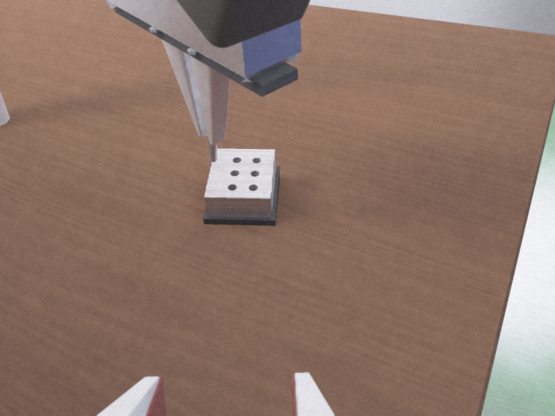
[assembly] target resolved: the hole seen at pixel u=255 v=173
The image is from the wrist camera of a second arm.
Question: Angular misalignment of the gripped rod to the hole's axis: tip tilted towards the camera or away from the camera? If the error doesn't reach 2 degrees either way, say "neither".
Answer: away
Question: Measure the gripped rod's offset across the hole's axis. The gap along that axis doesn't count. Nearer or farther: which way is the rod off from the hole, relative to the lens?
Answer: Nearer
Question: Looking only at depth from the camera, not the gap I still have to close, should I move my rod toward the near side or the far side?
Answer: Toward the far side.
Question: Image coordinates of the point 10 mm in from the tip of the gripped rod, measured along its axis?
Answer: (212, 147)
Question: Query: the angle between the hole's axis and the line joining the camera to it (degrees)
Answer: 48.3
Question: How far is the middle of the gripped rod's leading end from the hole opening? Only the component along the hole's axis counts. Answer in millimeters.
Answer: 30 mm
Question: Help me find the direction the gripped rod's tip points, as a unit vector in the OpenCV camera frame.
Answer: [-0.07, 0.61, 0.79]
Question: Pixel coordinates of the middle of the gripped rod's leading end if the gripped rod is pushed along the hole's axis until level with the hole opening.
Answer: (218, 194)
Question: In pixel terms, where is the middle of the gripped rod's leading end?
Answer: (213, 159)
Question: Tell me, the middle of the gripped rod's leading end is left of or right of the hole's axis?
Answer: left
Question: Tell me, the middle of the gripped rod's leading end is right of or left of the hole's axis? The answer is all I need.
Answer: left
